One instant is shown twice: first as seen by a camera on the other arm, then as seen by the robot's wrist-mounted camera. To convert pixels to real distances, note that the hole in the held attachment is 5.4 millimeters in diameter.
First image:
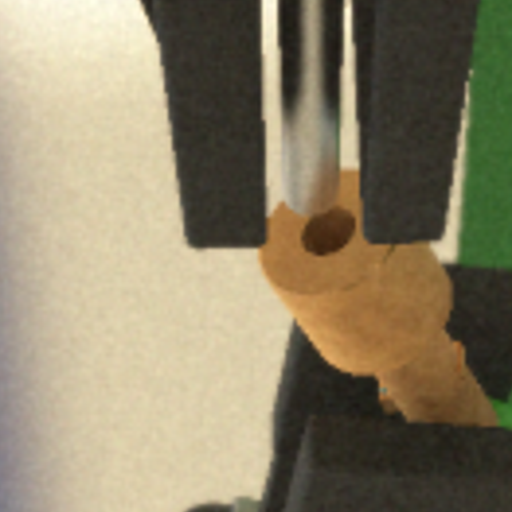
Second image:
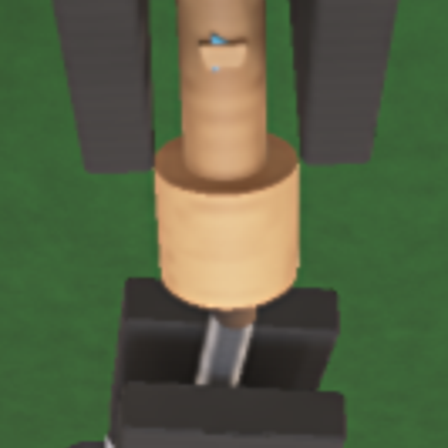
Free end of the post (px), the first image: [310, 191]
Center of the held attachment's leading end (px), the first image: [328, 231]
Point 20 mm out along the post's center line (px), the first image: [310, 300]
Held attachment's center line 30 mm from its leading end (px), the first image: [438, 395]
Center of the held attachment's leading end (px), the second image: [229, 272]
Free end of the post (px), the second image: [234, 310]
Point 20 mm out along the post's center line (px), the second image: [261, 199]
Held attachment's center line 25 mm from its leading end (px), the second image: [222, 52]
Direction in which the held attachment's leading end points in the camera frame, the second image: [0.02, 0.78, 0.63]
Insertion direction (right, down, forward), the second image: [-0.15, 0.47, 0.87]
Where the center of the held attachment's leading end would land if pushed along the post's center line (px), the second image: [223, 297]
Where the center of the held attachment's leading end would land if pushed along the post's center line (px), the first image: [329, 202]
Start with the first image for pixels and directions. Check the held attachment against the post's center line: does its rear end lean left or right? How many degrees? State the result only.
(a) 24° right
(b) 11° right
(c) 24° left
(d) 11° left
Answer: a
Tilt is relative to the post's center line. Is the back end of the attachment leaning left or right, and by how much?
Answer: Right, 24°
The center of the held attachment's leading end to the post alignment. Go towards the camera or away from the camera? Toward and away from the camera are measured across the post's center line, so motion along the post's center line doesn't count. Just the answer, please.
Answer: Away
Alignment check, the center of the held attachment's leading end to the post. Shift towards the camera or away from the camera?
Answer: Away
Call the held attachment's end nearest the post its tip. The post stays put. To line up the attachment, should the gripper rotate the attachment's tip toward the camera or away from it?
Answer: Rotate the tip 8° toward the camera.
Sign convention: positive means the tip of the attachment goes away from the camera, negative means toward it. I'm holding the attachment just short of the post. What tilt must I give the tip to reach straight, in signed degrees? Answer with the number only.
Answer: -8
